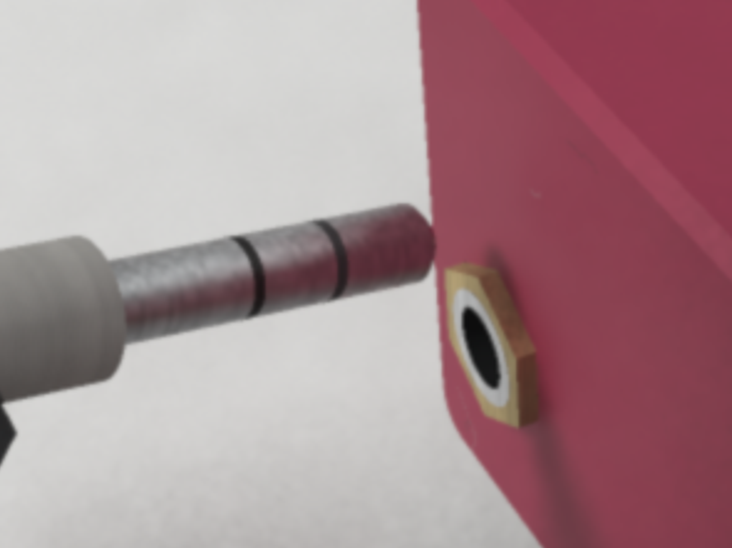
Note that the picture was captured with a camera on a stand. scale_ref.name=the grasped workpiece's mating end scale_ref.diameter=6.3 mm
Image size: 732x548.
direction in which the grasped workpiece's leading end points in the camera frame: [0.86, -0.17, 0.48]
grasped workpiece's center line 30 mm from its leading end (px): x=87, y=308
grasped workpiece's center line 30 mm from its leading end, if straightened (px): x=58, y=362
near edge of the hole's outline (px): x=494, y=344
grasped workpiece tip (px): x=418, y=241
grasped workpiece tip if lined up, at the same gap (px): x=432, y=364

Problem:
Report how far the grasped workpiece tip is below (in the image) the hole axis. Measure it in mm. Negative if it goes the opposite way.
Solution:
-9.6

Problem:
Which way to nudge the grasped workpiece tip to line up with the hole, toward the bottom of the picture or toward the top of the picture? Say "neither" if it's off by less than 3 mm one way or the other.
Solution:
down
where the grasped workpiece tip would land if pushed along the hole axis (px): x=469, y=224

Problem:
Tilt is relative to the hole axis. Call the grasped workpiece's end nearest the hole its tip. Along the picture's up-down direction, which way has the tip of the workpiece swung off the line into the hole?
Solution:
Downward

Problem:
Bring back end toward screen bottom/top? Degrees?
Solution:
Toward screen bottom, 5°

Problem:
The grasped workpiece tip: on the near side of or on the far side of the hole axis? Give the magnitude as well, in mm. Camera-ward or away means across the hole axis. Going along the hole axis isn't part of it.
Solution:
near side, 7.3 mm

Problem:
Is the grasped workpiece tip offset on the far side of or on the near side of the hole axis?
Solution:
near side
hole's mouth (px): x=481, y=347

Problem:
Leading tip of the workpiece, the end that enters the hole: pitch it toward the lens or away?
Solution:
Toward the lens

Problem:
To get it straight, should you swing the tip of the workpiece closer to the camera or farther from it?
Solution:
closer
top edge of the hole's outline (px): x=466, y=306
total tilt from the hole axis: 19 deg
